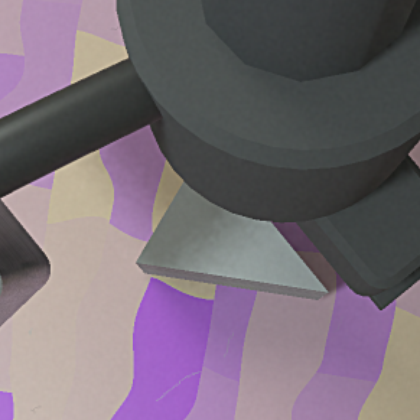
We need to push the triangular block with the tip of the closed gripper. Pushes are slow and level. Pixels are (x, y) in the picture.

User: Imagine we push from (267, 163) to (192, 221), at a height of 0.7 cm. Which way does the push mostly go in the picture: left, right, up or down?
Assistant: left

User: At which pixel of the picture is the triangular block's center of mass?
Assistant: (223, 239)

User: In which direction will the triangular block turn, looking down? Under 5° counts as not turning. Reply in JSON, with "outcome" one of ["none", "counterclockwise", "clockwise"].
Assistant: {"outcome": "counterclockwise"}
